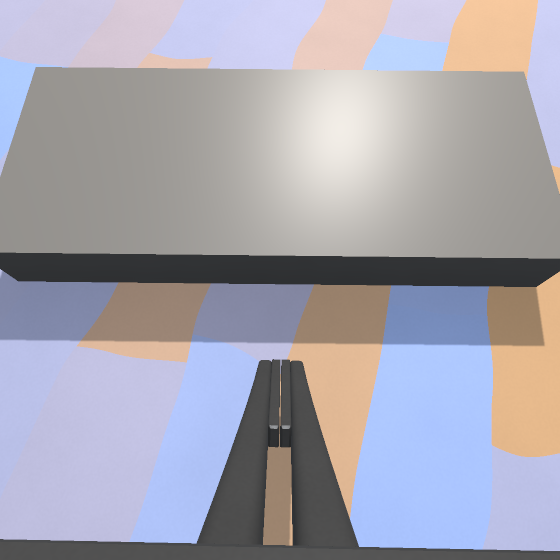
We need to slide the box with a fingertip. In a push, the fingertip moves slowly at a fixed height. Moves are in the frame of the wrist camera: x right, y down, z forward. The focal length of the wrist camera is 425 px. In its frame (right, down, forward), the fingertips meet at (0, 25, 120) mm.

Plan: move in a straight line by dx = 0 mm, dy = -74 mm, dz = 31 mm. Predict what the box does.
It slides along with almost no turn.

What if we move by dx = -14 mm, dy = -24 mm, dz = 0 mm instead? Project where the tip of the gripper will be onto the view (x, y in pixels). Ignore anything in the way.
(232, 283)
